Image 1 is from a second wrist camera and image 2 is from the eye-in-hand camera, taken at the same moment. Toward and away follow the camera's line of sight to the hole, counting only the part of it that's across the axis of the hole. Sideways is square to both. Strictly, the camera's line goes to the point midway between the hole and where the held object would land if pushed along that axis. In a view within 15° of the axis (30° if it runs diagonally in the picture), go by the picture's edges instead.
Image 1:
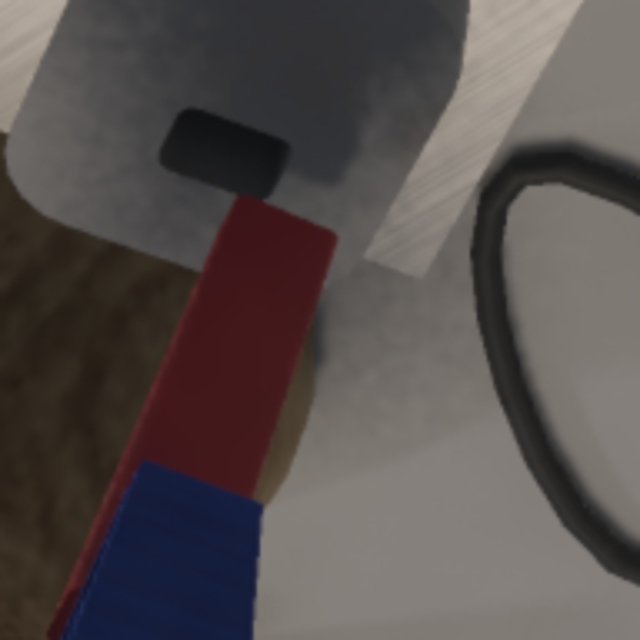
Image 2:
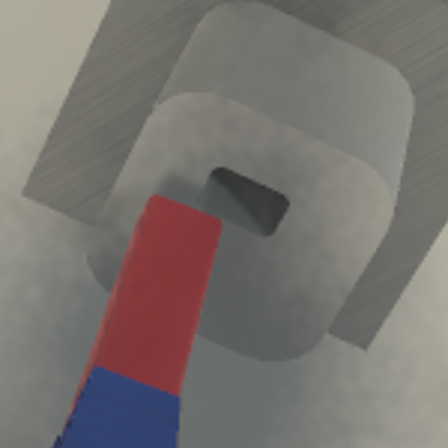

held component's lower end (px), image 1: [277, 237]
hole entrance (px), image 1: [225, 154]
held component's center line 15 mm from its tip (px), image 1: [224, 376]
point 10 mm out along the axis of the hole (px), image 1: [200, 234]
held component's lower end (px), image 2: [179, 225]
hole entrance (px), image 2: [243, 202]
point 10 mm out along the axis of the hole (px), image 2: [222, 257]
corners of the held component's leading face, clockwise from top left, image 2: [152, 192], [225, 220], [205, 258], [132, 230]
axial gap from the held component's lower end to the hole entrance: 7.8 mm
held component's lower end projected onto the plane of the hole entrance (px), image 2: [197, 183]
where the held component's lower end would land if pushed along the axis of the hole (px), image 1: [292, 175]
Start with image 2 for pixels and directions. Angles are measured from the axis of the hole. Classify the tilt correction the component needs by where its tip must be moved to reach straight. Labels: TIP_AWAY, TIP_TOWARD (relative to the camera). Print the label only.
TIP_TOWARD
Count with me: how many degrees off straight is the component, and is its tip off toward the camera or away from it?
2 degrees, away from the camera.
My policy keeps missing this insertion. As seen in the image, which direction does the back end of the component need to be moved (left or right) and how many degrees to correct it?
Left, 5 degrees
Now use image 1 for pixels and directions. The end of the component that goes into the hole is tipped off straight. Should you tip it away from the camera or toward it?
away
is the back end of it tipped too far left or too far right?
left
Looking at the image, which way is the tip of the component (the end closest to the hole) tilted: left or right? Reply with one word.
right
